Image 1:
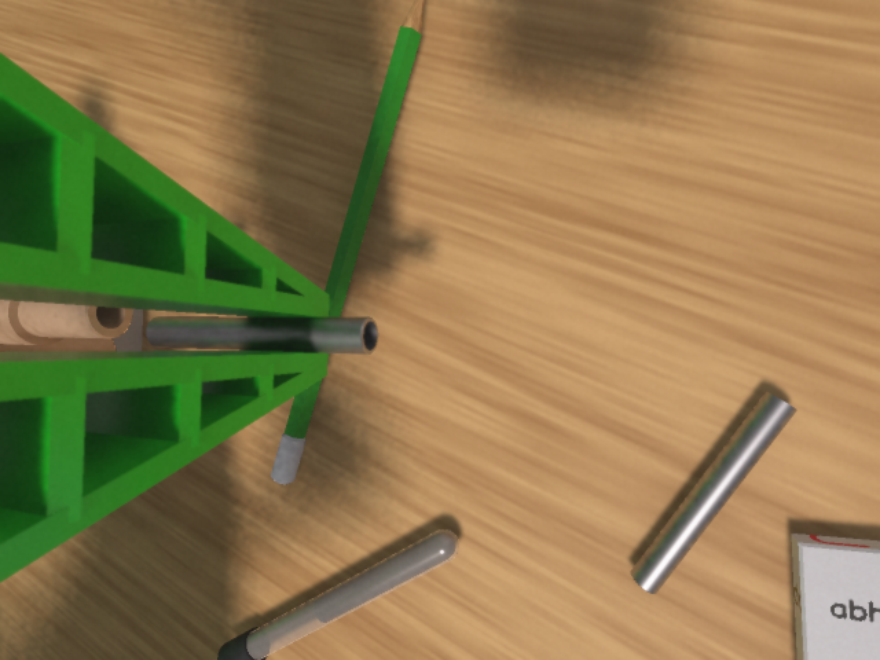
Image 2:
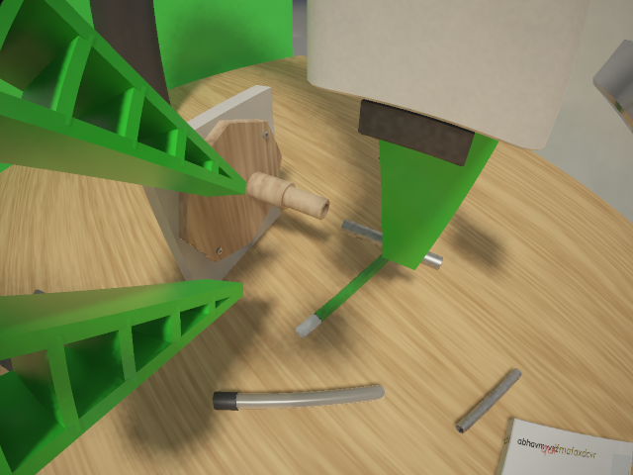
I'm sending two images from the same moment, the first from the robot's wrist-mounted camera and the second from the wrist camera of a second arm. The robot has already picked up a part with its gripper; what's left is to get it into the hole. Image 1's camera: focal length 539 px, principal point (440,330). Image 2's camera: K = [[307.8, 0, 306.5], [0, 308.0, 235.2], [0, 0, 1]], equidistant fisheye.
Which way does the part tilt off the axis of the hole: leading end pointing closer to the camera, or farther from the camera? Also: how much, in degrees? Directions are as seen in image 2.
0°

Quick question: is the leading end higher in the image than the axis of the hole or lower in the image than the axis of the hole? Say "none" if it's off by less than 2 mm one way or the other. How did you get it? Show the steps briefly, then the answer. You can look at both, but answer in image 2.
Leading end at (343,225), hole at (325,209)
Gap along the axis ≈ 12.9 mm
Pushed straight in, it lands at (321,216)
Its miss has a component of 7.9 px down in the image
Scale that way ≈ 1.9 px/mm
Offset = 7.9 / 1.9 = 4.2 mm
Final answer: Lower

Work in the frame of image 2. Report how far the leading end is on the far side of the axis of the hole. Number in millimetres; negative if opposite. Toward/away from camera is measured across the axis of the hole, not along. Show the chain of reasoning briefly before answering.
Image 2: leading end at (343,225), hole at (325,209)
Image 1: leading end at (159,332), hole at (111,313)
Let g be the gap along the axis, d the offset away from image 2's camera, and s the offset downward in image 2
s ≈ 4.2 mm
In image 2 it looks 11.7 mm out along the axis: 0.95 g + 0.32 d = 11.7
In image 1 it looks 4.2 mm across the axis (down is positive): -0.66 d + 0.75 s = 4.2
Solving: g = 12.9 mm, d = -1.6 mm
Final answer: -1.6
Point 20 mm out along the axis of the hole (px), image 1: (178,313)
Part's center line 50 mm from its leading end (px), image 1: (358,335)
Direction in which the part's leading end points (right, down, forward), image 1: [-0.93, -0.01, 0.36]
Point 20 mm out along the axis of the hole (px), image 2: (359,222)
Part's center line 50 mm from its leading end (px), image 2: (436,261)
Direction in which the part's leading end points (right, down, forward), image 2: [-0.87, -0.36, 0.34]
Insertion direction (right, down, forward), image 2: [-0.87, -0.36, 0.34]
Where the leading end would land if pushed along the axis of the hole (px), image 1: (117,331)

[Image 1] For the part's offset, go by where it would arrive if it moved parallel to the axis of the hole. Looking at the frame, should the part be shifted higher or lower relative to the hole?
Higher

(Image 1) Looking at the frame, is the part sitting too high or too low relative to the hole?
Too low
